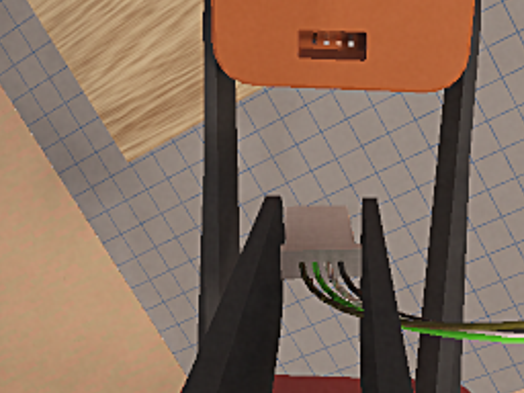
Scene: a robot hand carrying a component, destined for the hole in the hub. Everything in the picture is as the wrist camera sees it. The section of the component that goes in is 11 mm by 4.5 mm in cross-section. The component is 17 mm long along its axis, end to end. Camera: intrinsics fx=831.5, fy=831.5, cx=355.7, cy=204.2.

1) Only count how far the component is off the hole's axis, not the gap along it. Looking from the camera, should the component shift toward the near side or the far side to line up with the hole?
Near side
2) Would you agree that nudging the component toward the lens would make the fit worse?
No
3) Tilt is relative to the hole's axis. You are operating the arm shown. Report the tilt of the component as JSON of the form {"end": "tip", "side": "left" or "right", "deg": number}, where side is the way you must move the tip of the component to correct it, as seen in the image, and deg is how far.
{"end": "tip", "side": "right", "deg": 5}
